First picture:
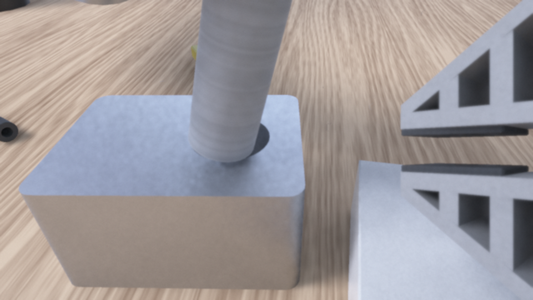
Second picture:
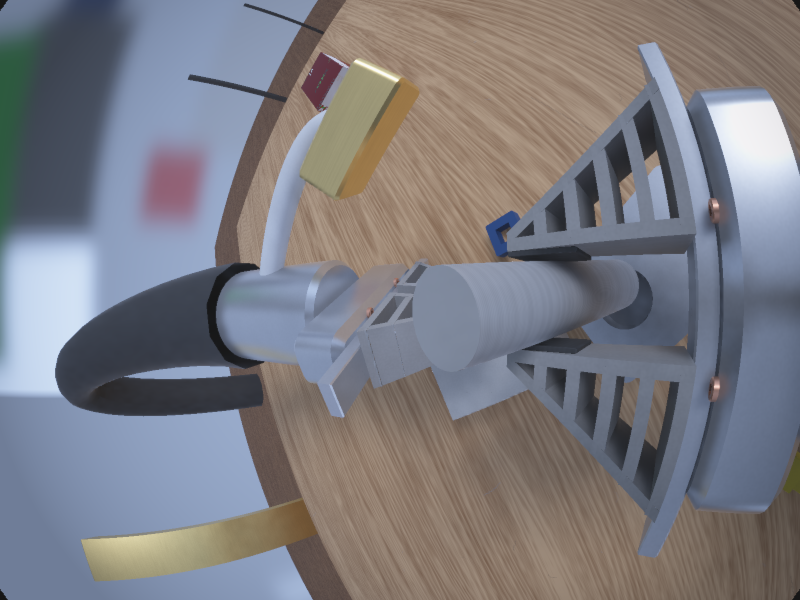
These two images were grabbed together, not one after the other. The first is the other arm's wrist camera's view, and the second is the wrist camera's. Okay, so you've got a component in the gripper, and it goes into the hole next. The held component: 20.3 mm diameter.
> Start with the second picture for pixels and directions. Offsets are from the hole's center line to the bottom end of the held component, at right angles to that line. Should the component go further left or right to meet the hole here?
right
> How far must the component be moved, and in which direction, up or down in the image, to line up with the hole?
5.8 mm down
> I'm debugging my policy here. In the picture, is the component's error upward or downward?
Upward
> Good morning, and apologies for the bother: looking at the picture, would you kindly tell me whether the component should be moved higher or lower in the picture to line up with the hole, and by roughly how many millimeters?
Lower, by 5.8 mm
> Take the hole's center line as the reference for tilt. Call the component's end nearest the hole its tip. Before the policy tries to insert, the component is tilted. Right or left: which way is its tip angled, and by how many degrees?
Right, 13 degrees
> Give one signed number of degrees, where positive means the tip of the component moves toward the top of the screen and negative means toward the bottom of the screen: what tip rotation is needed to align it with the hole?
-6
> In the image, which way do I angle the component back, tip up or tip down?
Tip down
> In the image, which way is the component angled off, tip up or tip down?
Tip up
